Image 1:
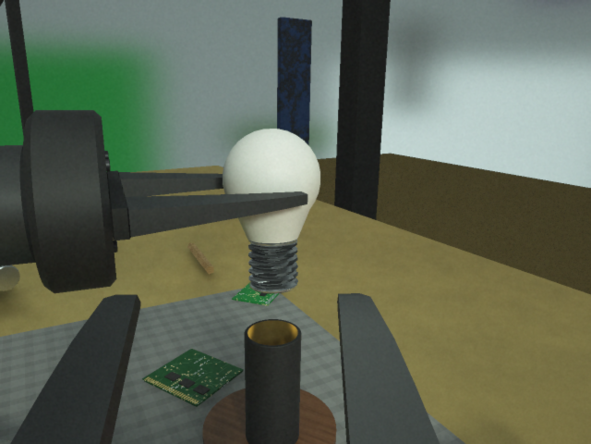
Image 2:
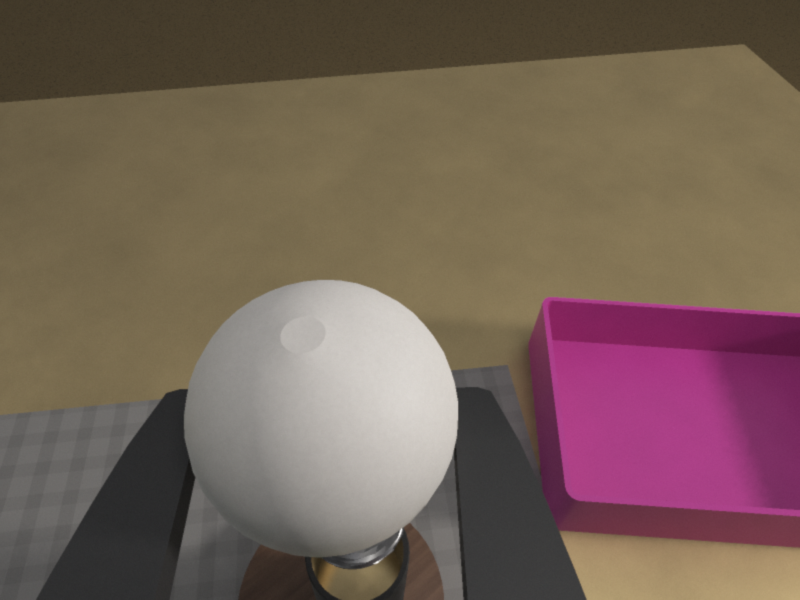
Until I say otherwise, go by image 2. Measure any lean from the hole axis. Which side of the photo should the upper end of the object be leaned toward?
The right.
